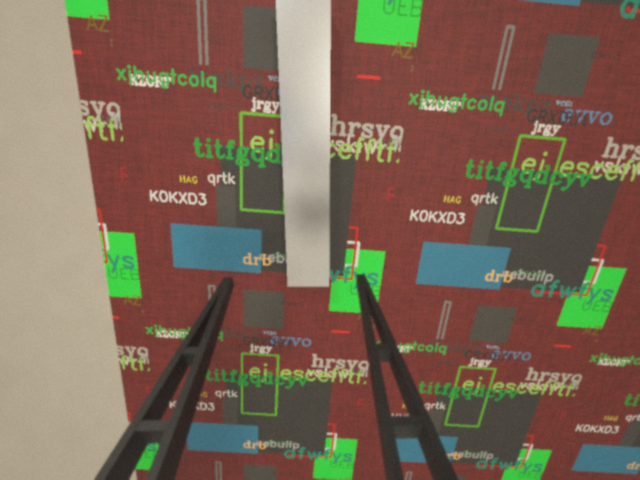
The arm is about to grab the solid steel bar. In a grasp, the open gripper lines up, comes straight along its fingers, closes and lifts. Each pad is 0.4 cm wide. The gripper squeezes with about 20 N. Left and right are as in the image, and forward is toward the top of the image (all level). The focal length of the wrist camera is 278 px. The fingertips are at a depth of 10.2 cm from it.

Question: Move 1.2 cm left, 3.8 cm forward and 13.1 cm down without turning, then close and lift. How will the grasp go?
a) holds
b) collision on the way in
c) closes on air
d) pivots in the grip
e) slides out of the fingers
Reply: b

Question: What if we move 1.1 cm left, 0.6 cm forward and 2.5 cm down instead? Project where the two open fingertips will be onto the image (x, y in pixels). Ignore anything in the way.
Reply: (223, 244) and (323, 242)

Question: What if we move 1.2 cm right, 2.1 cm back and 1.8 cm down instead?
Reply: (274, 307) and (375, 305)

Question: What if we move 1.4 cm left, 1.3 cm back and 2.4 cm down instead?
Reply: (219, 286) and (317, 284)

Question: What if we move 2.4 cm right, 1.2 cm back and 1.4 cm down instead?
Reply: (301, 294) and (407, 291)

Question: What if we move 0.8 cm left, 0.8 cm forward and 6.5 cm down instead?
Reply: (251, 220) and (329, 219)

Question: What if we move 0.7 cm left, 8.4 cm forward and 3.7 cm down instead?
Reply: (225, 53) and (335, 51)

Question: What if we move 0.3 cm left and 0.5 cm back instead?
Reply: (225, 294) and (346, 291)

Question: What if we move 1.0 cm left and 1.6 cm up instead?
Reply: (183, 303) and (329, 300)
